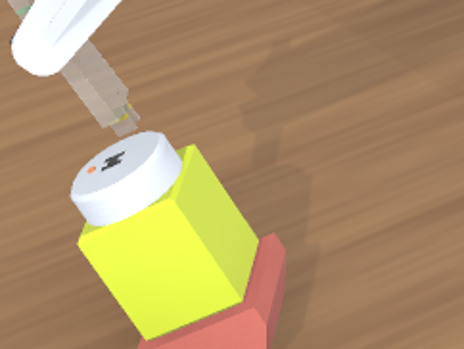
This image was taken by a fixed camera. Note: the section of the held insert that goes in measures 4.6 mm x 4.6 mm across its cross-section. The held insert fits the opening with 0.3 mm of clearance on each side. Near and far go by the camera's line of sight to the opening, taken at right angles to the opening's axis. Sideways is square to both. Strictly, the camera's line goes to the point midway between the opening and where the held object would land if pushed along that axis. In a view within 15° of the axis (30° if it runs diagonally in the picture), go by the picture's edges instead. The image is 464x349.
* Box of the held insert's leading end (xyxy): [119, 118, 139, 136]
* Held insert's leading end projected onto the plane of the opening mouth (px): (134,134)
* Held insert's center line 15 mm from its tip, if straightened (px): (92,73)
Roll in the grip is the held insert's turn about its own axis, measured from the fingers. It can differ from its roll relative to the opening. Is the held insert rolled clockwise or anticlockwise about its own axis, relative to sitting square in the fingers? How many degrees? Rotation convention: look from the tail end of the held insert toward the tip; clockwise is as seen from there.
Can't tell exactly from this view: somewhere between 15 deg clockwise and 27 deg anticlockwise. I'd look again from closer, or from another side.
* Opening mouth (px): (112,161)
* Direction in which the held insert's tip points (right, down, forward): [0.48, 0.71, 0.51]
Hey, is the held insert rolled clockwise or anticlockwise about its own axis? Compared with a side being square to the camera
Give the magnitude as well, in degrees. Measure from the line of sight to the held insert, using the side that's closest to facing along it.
Can't tell exactly from this view: probably between 66 deg clockwise and 24 deg clockwise. I'd look again from closer, or from another side.
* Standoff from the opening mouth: 1.9 mm
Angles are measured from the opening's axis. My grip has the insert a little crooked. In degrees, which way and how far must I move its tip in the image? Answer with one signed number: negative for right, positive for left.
3°
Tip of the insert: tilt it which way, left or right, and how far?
3° to the left
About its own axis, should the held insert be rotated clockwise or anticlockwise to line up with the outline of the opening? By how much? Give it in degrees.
Unclear from this view: probably between 35 deg clockwise and 8 deg anticlockwise. A closer look or another angle would help.
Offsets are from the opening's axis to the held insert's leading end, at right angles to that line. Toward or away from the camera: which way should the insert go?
Toward the camera
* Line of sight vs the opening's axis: 70 deg
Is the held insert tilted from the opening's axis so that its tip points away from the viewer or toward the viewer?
Away
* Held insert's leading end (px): (129,127)
